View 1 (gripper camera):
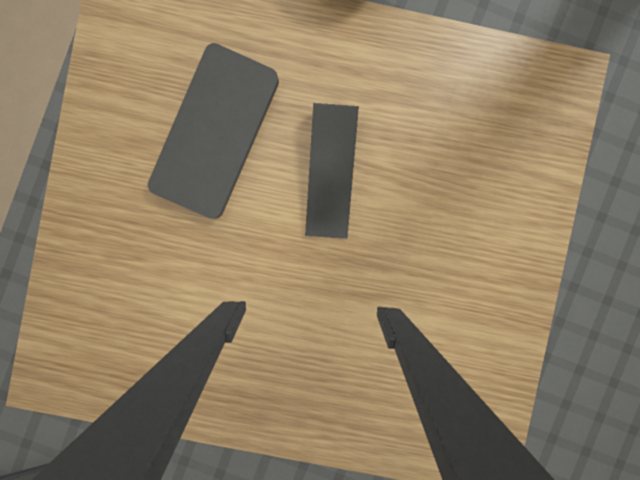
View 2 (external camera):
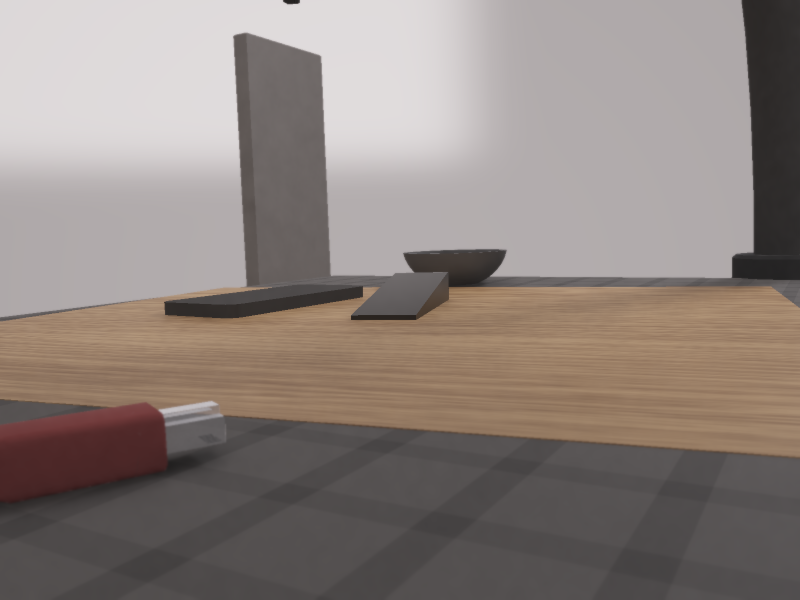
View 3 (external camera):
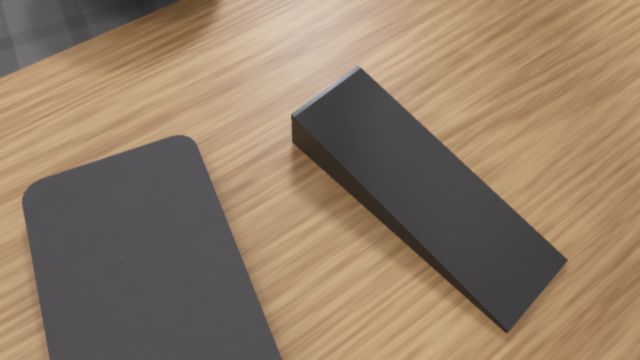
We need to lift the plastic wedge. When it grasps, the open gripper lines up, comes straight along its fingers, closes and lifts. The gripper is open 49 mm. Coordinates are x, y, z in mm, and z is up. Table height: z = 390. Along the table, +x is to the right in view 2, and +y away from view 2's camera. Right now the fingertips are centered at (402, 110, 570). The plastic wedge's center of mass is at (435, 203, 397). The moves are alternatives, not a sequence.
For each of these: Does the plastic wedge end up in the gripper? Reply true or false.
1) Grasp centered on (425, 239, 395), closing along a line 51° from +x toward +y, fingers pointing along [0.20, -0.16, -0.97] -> false
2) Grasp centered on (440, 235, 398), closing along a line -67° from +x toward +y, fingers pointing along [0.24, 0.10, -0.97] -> false
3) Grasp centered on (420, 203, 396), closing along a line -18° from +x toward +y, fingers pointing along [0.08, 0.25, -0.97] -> false
